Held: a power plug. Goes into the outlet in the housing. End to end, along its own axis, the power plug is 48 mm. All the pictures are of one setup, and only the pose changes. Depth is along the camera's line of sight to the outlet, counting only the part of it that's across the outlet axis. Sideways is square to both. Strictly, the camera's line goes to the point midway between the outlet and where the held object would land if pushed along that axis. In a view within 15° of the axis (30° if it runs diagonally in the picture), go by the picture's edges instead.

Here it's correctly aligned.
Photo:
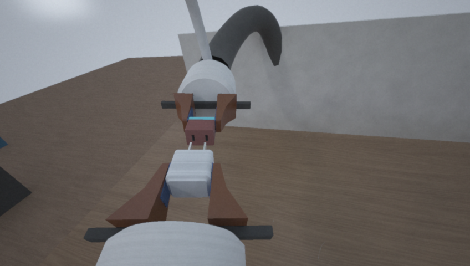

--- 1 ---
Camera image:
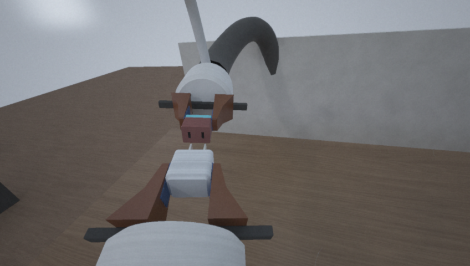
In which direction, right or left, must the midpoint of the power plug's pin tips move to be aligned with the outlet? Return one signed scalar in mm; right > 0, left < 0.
-4.7

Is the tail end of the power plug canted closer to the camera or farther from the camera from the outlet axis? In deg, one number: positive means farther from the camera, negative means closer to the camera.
0

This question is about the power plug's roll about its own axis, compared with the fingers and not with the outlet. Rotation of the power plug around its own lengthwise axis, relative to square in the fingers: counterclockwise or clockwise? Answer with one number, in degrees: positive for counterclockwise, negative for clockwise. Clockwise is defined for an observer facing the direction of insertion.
0

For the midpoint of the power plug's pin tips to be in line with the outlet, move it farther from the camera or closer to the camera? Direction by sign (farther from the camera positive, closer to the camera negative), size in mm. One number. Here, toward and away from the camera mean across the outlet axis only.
-3.1

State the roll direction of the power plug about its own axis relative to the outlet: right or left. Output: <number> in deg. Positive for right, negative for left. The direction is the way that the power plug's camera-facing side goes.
-1
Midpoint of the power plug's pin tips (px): (198, 146)
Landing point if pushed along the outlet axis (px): (200, 138)
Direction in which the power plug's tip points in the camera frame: [-0.03, -0.56, 0.83]

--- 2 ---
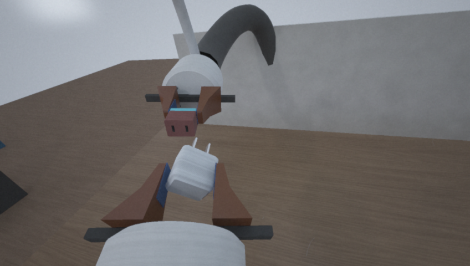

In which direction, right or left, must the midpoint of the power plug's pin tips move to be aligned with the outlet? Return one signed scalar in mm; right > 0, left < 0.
-22.4

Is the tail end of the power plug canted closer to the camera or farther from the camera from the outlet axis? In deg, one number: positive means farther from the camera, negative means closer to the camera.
8

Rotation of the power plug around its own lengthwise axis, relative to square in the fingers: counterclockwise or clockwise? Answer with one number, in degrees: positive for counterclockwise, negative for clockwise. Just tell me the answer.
-30

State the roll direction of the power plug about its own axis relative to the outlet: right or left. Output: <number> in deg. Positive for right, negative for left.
30
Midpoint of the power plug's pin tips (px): (202, 142)
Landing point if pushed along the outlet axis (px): (203, 132)
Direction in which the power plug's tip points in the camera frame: [0.07, -0.68, 0.73]

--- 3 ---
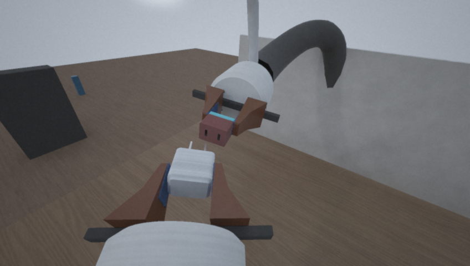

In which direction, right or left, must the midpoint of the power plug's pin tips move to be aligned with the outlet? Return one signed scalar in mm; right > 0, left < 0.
4.4

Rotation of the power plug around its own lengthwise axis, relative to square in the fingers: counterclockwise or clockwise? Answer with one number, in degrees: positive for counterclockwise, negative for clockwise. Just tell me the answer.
-10

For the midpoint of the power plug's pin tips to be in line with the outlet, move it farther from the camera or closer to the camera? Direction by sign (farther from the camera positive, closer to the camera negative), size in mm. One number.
-11.6

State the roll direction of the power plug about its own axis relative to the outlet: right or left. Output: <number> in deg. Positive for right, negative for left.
3
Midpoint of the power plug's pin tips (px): (198, 144)
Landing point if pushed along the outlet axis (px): (203, 139)
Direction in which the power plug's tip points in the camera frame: [-0.02, -0.60, 0.80]

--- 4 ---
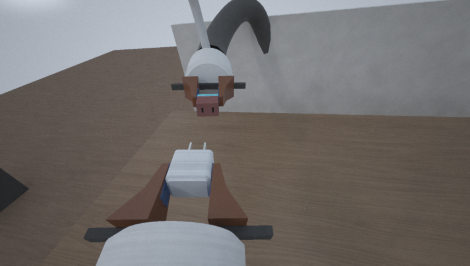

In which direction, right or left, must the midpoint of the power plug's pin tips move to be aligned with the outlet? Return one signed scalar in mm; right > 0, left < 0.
6.3

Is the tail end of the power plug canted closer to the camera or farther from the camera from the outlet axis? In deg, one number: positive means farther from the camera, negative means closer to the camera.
-2

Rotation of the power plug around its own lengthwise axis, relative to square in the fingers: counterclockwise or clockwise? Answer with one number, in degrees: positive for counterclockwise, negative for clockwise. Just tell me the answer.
0

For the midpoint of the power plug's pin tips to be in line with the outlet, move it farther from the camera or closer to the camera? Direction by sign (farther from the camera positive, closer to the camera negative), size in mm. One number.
4.1

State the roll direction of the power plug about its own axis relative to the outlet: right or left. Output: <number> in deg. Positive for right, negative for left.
0
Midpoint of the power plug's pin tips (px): (198, 144)
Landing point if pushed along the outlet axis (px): (202, 106)
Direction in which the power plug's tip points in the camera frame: [-0.02, -0.60, 0.80]

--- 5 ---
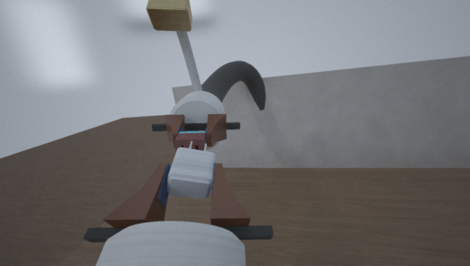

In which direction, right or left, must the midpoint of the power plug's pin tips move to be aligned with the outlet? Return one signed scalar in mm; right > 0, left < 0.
-6.3

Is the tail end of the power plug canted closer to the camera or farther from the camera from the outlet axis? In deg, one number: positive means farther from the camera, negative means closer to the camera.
18

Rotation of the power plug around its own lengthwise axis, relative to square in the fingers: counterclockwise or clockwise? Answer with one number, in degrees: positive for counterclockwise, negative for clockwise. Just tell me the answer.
-13

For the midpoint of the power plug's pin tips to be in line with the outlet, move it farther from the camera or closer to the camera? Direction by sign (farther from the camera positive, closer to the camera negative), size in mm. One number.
7.7

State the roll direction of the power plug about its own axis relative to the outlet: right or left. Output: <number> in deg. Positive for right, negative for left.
13
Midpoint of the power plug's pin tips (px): (198, 144)
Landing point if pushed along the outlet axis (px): (198, 143)
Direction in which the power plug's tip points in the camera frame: [-0.02, -0.60, 0.80]
